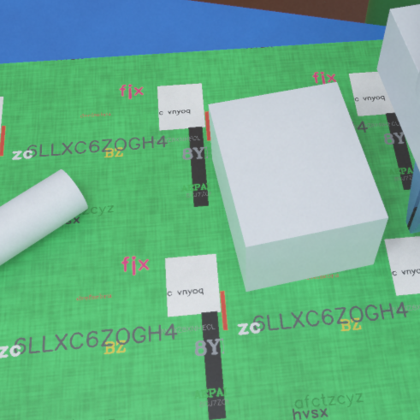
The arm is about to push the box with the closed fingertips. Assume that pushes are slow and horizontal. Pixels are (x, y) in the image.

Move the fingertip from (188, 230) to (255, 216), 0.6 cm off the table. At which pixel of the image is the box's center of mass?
(292, 185)

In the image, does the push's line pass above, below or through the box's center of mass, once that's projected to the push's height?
Through it

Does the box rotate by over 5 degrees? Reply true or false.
false
